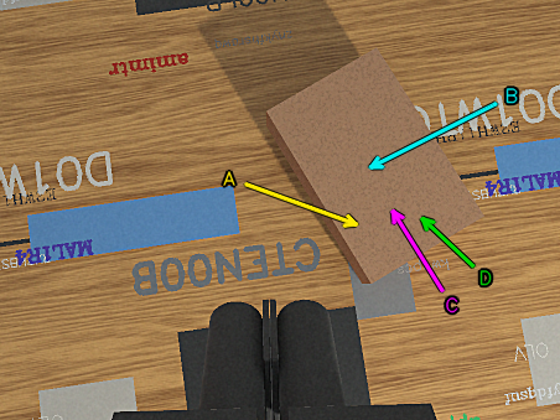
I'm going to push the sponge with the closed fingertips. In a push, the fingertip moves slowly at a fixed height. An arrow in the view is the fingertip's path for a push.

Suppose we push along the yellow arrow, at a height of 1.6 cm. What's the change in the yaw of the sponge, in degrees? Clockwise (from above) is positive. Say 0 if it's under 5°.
-22
